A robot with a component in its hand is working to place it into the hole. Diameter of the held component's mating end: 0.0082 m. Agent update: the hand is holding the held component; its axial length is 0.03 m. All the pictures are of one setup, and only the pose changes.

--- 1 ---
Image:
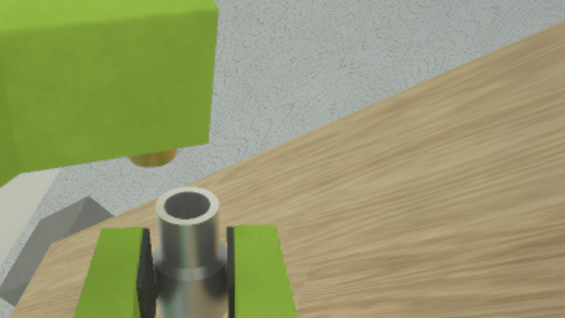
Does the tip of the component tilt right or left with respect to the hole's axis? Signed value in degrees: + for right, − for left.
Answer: 0

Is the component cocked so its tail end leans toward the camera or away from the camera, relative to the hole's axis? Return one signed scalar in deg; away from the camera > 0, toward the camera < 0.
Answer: 0

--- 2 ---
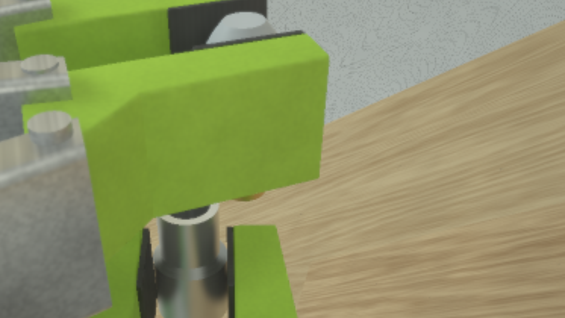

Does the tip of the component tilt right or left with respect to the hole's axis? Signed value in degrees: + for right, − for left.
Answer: 0

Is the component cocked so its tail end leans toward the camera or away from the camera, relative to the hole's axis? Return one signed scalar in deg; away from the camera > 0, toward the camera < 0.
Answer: 0

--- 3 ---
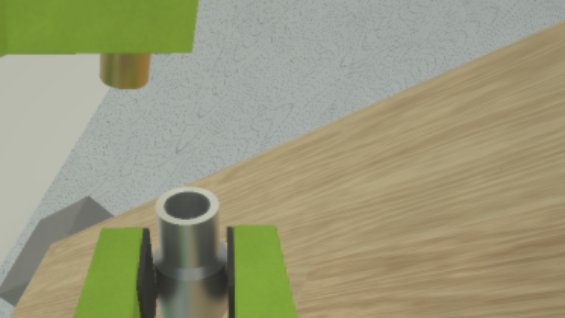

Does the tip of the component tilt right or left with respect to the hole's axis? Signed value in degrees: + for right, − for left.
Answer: -10

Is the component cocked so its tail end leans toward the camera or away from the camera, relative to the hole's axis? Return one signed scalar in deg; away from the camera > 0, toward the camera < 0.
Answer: 2
